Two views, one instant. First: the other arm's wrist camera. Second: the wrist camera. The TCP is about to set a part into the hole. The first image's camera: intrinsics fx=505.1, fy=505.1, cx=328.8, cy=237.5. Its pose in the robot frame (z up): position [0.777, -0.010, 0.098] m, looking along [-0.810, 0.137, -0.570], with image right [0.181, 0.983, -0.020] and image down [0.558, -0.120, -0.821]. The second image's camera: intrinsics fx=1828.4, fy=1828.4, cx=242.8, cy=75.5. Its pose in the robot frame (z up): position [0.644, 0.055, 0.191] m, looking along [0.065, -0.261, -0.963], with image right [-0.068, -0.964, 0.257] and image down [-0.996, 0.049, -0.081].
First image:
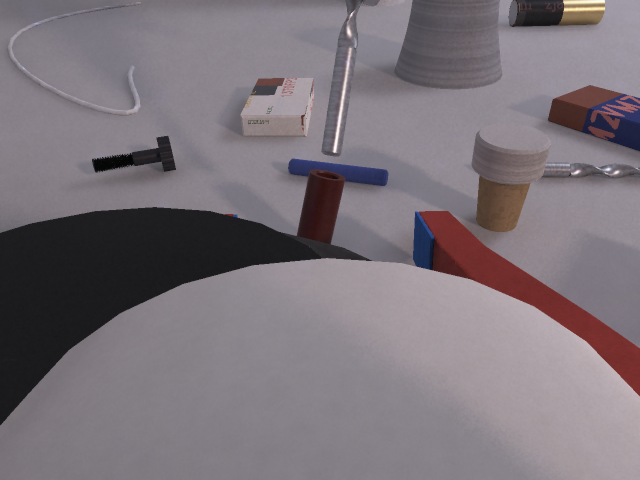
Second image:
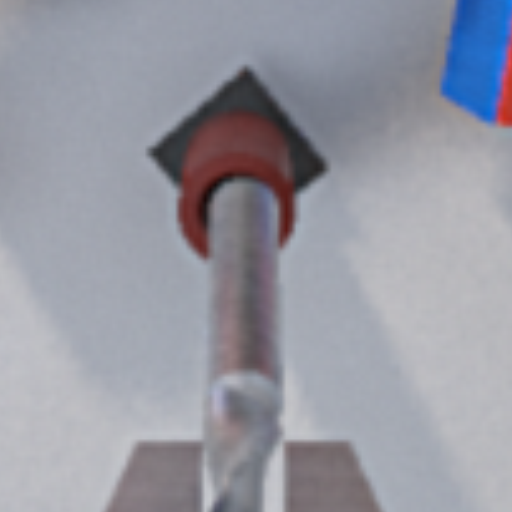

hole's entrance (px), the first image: (327, 174)
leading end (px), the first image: (330, 155)
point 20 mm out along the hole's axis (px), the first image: (341, 108)
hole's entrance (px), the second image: (236, 211)
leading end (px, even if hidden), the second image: (244, 205)
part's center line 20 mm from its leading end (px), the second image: (244, 328)
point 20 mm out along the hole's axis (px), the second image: (236, 261)
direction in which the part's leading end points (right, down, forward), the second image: [0.00, -0.42, 0.91]
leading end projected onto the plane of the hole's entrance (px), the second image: (244, 191)
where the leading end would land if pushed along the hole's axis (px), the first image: (326, 176)

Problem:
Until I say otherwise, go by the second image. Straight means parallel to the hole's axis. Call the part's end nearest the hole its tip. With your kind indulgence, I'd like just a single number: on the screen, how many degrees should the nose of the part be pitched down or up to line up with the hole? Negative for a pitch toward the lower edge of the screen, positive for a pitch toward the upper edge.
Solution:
-17°

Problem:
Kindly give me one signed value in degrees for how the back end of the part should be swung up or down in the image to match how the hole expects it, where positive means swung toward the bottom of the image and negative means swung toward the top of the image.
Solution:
-17°

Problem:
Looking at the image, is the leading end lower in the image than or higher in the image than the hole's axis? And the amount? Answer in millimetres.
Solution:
higher, 1.9 mm
